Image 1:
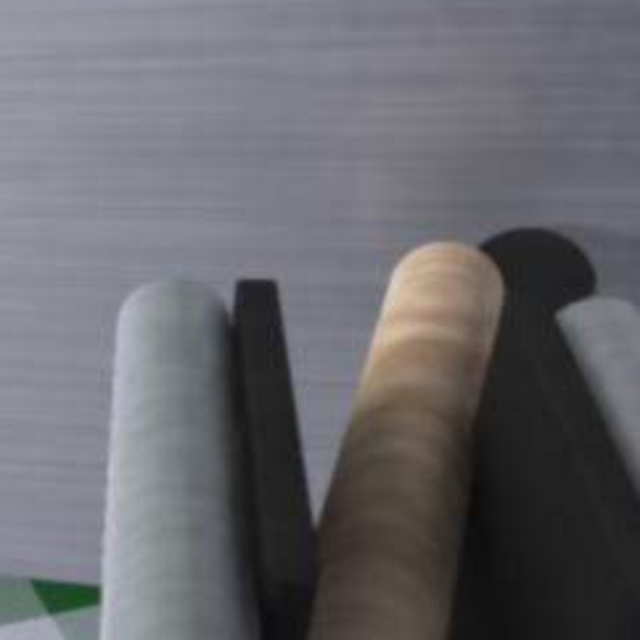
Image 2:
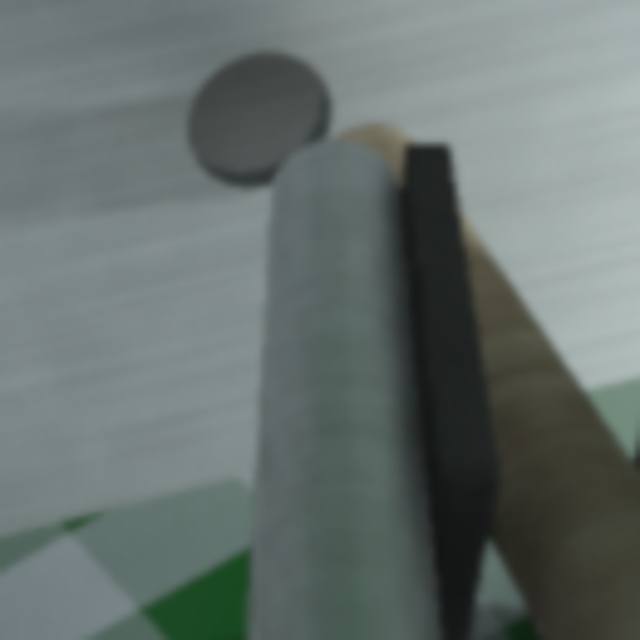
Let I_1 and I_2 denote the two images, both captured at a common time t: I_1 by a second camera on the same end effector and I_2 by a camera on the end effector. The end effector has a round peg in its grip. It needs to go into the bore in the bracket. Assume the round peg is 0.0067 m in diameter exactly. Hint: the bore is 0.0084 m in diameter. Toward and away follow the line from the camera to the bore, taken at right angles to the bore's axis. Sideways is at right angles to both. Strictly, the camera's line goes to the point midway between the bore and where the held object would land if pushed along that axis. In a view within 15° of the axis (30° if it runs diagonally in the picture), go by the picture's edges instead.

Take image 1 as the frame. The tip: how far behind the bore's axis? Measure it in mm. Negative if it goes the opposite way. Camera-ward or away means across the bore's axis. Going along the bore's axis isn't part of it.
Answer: -1.6
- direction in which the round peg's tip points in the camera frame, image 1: [0.31, -0.59, 0.75]
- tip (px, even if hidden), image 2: (362, 175)
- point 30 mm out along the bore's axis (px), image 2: (437, 452)
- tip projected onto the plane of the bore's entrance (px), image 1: (454, 257)
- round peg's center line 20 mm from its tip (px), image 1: (404, 467)
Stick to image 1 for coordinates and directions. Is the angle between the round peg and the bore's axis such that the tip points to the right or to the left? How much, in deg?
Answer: 0 degrees
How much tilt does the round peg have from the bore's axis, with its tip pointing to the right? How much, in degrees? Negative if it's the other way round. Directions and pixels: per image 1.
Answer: 0
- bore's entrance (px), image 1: (525, 289)
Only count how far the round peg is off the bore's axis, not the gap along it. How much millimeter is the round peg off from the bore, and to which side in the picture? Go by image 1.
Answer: 4.7 mm to the left
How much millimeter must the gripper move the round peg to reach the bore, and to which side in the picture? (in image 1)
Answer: 4.7 mm to the right
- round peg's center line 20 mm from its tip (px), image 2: (492, 388)
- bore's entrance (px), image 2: (260, 122)
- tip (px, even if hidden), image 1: (446, 289)
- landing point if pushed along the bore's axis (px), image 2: (339, 137)
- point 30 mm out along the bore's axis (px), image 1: (485, 575)
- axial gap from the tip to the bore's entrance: 4.5 mm
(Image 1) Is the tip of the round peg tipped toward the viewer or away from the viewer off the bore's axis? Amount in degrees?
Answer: 0 degrees
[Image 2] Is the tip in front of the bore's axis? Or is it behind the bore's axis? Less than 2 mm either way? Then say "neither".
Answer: behind
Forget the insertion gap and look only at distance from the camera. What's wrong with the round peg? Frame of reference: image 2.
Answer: Too far from the camera.
